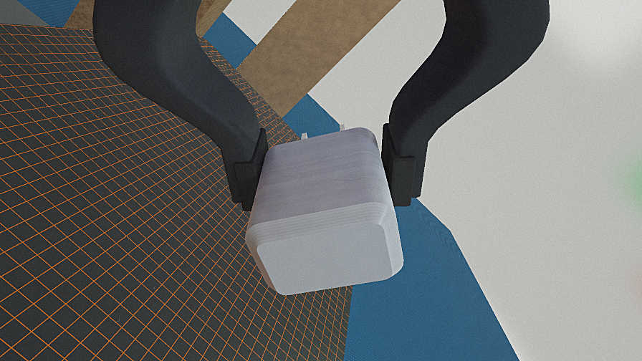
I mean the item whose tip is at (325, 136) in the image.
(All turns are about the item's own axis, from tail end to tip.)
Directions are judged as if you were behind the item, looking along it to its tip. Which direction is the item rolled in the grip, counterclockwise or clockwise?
counterclockwise
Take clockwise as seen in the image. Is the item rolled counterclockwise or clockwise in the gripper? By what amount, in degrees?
11° counterclockwise
